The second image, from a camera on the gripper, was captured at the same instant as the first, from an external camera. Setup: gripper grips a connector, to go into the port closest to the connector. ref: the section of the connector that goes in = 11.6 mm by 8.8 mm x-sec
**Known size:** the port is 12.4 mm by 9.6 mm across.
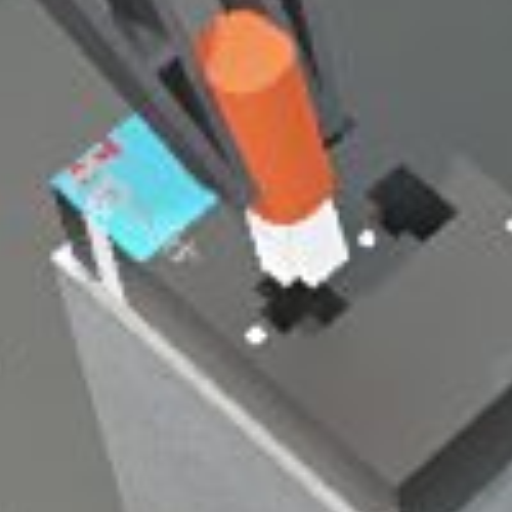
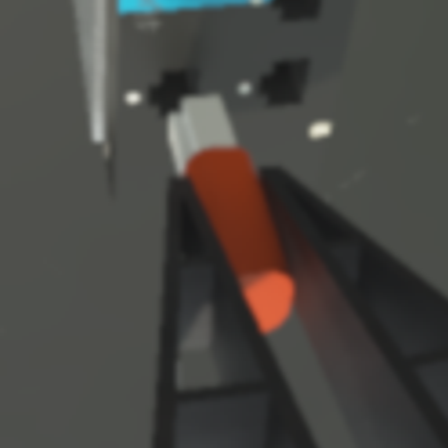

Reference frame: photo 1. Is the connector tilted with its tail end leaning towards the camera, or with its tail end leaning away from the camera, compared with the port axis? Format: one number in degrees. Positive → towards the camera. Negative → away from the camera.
-6

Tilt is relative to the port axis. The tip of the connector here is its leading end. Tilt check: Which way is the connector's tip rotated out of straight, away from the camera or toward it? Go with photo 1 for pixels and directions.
The tip is rotated 6° toward the camera.

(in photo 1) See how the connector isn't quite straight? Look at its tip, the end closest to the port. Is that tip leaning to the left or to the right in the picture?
Right

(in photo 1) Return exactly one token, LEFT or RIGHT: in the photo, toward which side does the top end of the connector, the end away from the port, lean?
LEFT

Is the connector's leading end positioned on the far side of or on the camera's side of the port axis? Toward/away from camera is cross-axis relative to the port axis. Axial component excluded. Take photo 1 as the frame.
Far side

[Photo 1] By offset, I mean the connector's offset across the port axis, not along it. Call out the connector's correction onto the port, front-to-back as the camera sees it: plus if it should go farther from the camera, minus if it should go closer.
-2 mm

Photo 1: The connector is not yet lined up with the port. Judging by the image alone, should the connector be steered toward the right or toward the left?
Toward the left
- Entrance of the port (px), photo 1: (301, 296)
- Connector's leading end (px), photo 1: (304, 251)
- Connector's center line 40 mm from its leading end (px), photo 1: (248, 75)
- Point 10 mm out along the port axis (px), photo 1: (294, 260)
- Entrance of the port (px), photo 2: (179, 93)
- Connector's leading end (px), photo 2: (199, 121)
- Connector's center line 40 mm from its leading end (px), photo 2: (246, 281)
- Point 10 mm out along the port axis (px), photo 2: (187, 131)
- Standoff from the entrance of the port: 9 mm
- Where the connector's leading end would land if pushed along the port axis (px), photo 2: (191, 89)
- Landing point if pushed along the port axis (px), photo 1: (310, 283)

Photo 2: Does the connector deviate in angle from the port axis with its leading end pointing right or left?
Left

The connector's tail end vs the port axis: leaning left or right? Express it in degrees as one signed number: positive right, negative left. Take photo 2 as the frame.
2
